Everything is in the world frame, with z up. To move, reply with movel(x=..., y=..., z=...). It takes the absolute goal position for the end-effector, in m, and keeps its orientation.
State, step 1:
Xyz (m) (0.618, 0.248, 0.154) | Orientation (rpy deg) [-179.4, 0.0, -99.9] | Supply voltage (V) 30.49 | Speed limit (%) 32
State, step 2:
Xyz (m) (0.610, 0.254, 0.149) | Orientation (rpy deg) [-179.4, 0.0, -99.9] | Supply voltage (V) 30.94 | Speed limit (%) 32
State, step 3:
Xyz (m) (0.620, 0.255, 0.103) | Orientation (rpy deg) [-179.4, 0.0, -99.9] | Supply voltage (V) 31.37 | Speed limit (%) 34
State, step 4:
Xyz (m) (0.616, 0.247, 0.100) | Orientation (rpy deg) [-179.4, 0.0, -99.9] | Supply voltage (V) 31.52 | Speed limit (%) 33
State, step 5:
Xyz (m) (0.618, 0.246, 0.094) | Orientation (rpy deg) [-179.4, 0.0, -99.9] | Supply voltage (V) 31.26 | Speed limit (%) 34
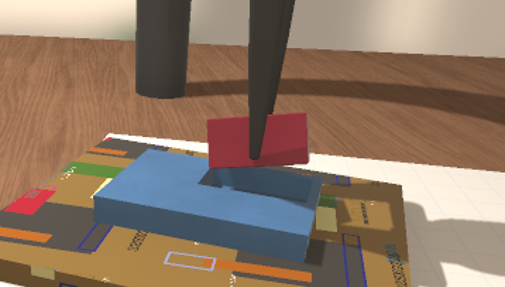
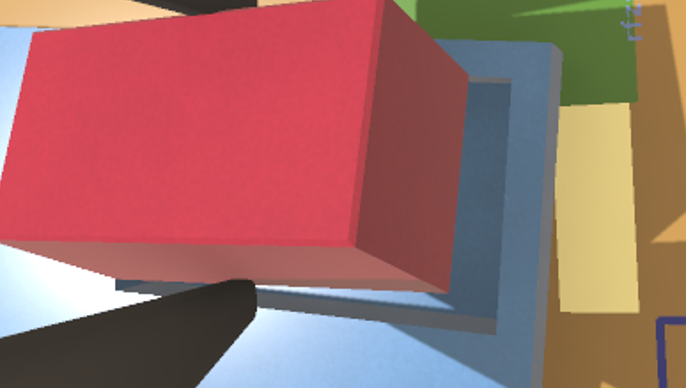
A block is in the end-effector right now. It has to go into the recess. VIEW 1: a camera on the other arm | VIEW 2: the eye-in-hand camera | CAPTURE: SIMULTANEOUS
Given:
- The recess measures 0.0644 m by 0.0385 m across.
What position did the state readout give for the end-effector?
(0.618, 0.246, 0.094)
